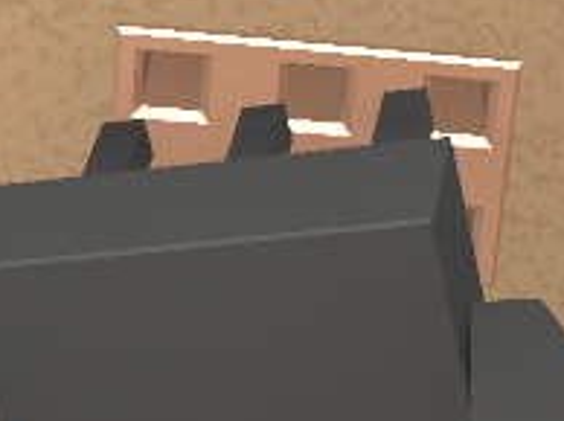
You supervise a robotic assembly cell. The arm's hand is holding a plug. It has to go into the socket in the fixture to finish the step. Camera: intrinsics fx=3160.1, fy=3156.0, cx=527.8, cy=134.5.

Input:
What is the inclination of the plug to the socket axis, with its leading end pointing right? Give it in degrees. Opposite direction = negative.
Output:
6

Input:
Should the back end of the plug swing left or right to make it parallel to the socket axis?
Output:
right

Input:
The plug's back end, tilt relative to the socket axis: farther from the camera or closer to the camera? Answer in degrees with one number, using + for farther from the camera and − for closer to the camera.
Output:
3

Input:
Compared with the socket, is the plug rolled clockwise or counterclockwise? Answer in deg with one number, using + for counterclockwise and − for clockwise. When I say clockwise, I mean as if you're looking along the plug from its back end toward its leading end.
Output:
16

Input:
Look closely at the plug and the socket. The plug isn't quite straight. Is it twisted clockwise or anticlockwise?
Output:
anticlockwise

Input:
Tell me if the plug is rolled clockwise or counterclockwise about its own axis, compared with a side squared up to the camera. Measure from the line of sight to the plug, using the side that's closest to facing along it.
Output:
counterclockwise

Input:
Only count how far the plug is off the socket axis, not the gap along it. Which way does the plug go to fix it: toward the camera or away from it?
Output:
Toward the camera, 1 mm.

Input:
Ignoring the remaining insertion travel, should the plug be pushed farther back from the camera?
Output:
No.

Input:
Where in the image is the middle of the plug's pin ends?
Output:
[282, 185]

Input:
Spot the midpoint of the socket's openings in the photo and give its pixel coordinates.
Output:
[309, 162]

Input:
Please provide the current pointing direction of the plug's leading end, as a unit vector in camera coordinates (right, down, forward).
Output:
[0.08, -0.49, 0.87]

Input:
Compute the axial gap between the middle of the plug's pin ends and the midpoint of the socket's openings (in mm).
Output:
3

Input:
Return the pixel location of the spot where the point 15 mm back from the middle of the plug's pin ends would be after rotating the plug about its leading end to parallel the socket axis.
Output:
[274, 274]

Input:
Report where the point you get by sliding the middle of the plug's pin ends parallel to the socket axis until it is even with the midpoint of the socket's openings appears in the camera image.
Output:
[283, 168]
